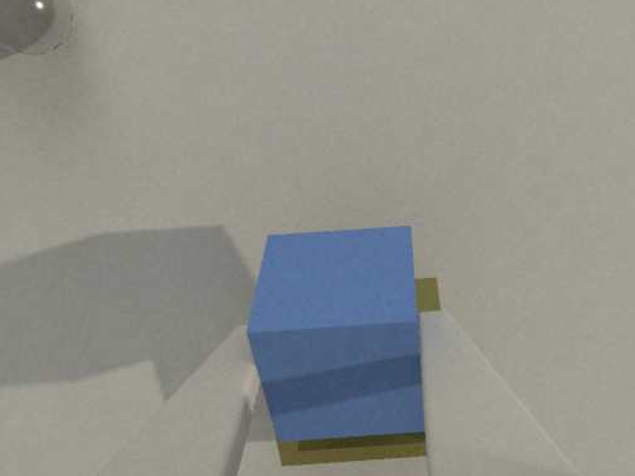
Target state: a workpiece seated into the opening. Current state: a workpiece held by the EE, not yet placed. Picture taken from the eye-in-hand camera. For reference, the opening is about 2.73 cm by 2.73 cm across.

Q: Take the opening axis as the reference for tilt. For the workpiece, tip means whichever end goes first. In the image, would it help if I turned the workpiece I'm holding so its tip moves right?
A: Yes

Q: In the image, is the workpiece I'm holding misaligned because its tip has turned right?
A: No

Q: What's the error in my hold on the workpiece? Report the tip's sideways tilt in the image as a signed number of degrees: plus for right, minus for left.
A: -2°

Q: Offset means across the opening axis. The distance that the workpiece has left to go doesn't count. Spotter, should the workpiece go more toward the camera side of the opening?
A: No

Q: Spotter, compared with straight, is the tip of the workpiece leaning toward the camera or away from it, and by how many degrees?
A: Toward the camera, 9°

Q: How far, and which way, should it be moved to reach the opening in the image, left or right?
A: 3.2 mm right

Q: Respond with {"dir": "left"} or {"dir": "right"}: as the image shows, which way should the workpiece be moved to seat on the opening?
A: {"dir": "right"}

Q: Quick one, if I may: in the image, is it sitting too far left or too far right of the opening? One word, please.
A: left
